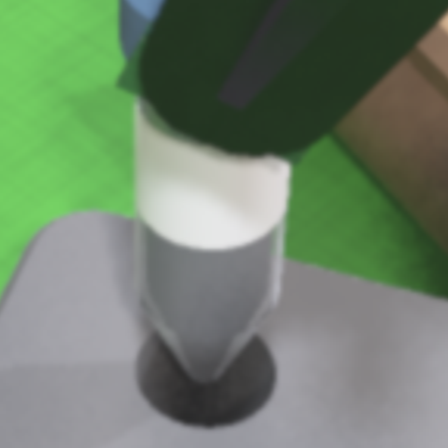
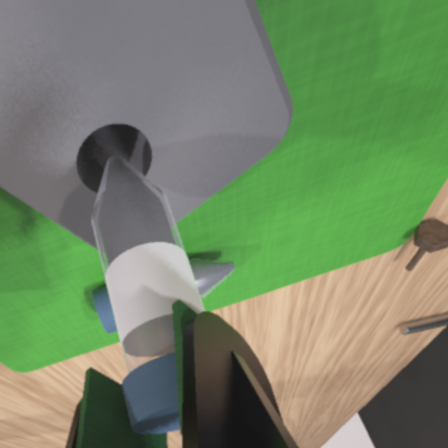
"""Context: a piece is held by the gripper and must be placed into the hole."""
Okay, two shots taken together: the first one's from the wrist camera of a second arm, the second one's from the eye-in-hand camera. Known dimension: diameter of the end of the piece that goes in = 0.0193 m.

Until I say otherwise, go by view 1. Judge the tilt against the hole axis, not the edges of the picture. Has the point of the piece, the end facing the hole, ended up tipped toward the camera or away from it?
Toward the camera
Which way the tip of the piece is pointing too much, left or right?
It points too much to the right.
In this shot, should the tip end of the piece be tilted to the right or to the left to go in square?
It should be tilted to the left.
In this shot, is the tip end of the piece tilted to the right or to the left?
It's tilted to the right.
